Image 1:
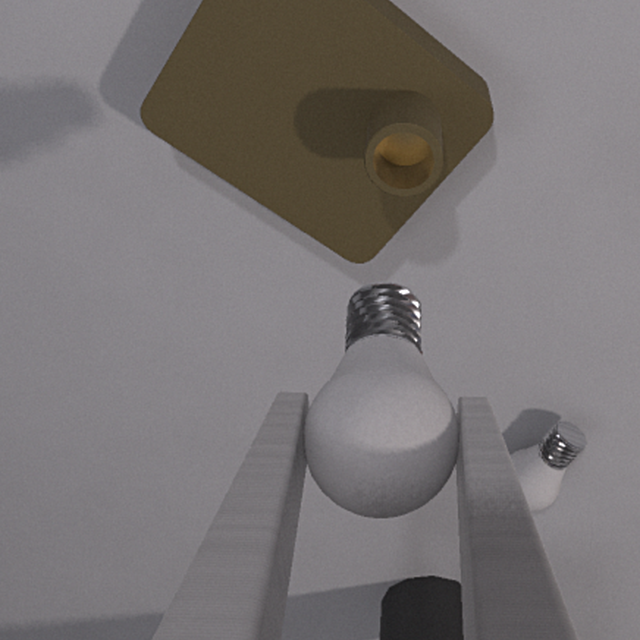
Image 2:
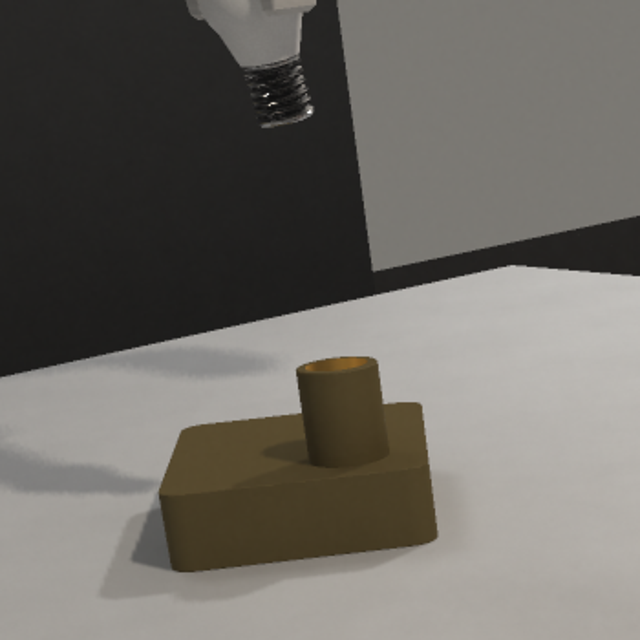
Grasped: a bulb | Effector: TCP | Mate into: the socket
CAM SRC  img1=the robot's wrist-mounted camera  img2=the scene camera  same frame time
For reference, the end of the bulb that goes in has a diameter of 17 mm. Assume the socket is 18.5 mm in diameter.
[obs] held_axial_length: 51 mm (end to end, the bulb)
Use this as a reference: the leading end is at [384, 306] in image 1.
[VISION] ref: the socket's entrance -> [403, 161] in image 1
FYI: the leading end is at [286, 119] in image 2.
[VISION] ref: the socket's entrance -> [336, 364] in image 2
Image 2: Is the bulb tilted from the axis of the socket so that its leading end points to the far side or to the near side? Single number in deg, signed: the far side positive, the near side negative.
7
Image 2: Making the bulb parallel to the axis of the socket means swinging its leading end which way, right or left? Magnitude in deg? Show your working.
Leading end at [286, 119]
30 mm back along its center line: [256, 10]
If it were straight, that would be at [270, 7]
The difference has a component of 13.5 px left
At about 3.65 px/mm, that's 13.5 / 3.65 = 3.7 mm
Its tail end leans asin(3.7 / 30) = 7° that way, so its leading end points right
Answer: 7° left
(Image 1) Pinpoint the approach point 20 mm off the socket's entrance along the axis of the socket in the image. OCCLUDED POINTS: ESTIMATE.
[402, 191]
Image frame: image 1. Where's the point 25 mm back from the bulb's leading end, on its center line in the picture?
[382, 393]
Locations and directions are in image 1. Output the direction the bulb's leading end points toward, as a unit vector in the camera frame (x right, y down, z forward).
[-0.01, -0.73, 0.69]
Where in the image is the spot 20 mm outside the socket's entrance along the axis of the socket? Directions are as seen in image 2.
[327, 296]
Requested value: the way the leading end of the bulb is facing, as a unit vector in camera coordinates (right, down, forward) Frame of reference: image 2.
[0.18, 0.86, 0.47]
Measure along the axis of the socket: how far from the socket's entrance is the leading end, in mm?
70.6 mm
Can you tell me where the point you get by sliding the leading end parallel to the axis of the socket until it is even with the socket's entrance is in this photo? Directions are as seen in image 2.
[321, 365]
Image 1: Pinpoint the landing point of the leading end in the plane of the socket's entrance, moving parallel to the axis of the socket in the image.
[393, 171]
